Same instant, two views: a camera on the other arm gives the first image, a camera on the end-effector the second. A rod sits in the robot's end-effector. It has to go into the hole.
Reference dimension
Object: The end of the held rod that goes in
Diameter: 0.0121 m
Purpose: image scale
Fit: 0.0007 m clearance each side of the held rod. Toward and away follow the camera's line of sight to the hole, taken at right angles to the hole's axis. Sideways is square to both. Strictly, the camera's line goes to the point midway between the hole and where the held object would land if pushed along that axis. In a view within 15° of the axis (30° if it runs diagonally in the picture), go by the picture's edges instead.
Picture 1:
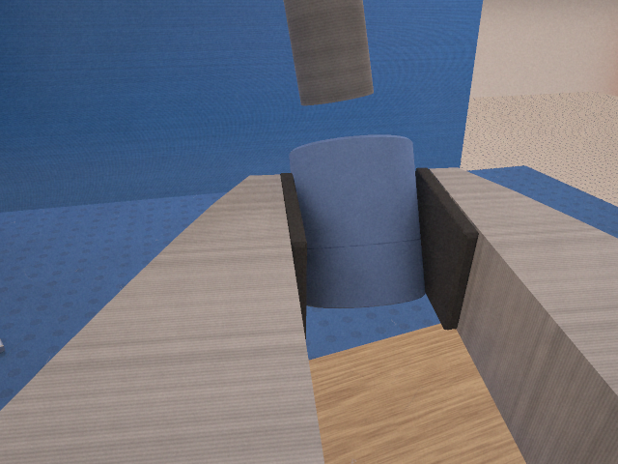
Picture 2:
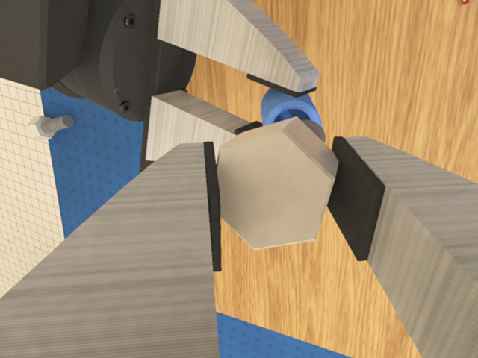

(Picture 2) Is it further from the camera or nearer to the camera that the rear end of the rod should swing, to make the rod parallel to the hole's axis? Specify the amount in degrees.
Further, 16.3 degrees
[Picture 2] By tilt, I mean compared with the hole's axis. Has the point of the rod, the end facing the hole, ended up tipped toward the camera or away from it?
Away from it
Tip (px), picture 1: (337, 98)
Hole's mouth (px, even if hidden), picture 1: (349, 147)
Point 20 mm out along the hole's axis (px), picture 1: (339, 22)
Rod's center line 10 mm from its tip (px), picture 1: (327, 34)
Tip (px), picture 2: (306, 139)
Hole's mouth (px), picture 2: (292, 129)
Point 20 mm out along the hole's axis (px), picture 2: (300, 154)
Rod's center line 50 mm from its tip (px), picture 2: (270, 189)
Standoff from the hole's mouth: 8.8 mm
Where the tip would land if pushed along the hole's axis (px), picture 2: (302, 128)
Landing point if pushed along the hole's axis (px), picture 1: (341, 151)
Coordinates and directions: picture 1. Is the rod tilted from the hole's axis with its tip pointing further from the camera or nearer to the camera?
Further
